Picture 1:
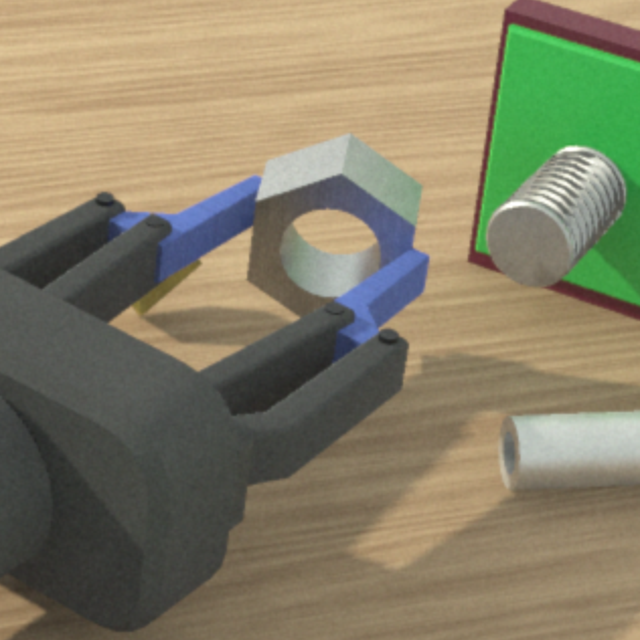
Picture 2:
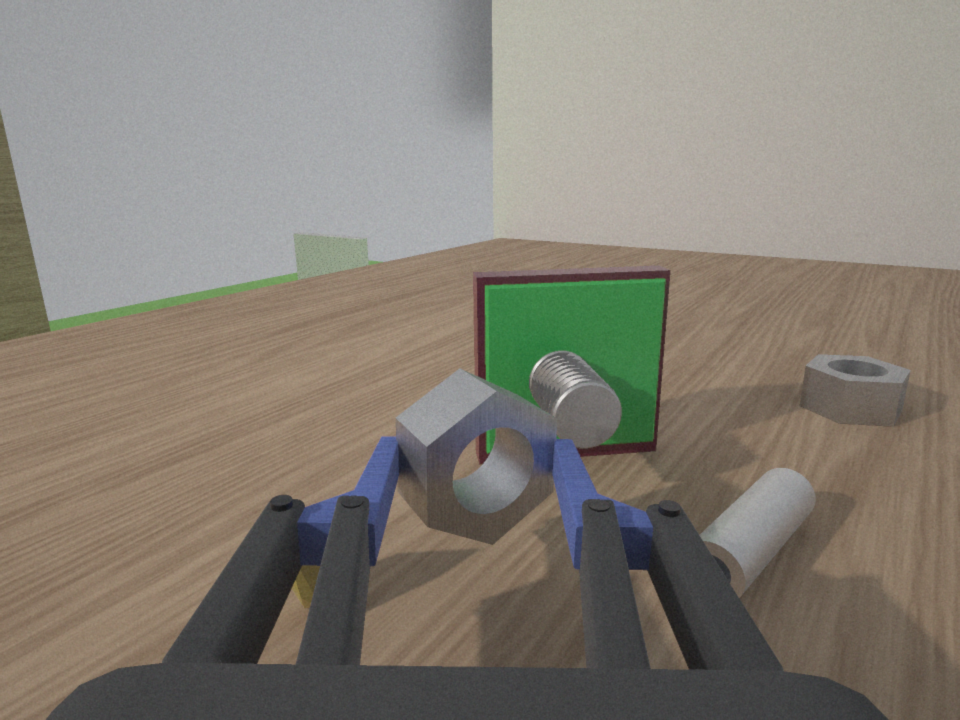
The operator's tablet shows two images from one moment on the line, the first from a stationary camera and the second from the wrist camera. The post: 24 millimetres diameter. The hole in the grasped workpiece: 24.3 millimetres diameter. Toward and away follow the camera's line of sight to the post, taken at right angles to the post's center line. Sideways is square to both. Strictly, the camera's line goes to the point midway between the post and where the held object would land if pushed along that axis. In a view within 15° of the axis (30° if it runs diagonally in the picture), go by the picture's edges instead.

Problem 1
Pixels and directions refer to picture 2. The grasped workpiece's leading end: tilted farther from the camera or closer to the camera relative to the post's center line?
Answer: Closer
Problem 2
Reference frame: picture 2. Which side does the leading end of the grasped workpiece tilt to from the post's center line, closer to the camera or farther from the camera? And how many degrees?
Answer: Closer, 10°
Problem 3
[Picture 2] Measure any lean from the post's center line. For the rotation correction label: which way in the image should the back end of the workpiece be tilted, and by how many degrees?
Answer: Left, 19°
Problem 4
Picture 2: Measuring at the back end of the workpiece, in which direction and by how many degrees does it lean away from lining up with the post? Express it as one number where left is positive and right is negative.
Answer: -19°
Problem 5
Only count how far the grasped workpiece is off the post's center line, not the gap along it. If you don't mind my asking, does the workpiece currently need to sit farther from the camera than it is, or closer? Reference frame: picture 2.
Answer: farther
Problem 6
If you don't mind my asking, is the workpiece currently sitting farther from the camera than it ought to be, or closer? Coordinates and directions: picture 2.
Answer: closer
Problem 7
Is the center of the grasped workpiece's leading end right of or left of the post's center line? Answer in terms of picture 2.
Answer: Left
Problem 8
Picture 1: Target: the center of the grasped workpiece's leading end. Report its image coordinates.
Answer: (339, 211)
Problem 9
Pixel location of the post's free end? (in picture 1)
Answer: (528, 246)
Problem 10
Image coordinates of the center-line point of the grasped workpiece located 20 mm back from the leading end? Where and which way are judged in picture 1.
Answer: (330, 253)
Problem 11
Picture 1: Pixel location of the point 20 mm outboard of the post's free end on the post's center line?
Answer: (494, 280)
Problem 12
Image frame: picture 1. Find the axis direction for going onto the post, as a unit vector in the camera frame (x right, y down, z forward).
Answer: [0.47, -0.50, 0.73]
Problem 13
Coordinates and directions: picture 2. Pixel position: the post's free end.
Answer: (587, 416)
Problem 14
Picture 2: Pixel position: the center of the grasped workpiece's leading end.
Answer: (458, 441)
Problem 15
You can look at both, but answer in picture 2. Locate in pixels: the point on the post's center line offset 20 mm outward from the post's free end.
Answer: (608, 443)
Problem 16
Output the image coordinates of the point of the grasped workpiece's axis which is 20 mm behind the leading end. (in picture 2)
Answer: (493, 470)
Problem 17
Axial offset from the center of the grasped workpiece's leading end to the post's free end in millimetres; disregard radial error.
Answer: 17.6 mm
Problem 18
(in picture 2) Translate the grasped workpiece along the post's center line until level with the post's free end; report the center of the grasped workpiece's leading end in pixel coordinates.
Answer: (453, 417)
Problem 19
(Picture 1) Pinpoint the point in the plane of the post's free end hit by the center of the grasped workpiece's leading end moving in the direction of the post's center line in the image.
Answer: (371, 183)
